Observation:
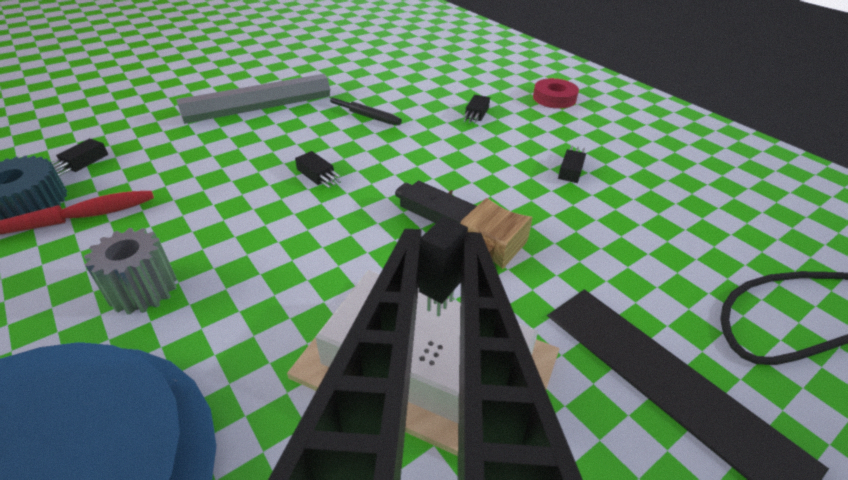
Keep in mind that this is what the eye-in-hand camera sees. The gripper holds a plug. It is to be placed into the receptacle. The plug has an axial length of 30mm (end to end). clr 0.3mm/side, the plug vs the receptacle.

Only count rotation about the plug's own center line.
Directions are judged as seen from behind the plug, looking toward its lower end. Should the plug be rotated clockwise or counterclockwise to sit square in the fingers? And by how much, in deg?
31° counterclockwise
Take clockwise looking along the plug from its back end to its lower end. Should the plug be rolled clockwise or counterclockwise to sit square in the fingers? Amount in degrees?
31° counterclockwise
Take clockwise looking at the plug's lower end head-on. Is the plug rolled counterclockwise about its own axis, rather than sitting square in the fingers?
yes
